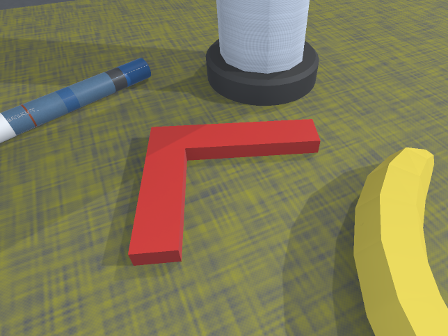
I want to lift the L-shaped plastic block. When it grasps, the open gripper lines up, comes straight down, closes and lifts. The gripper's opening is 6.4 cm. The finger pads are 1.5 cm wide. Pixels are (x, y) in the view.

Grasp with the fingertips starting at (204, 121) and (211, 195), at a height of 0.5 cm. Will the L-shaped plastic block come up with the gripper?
Yes.
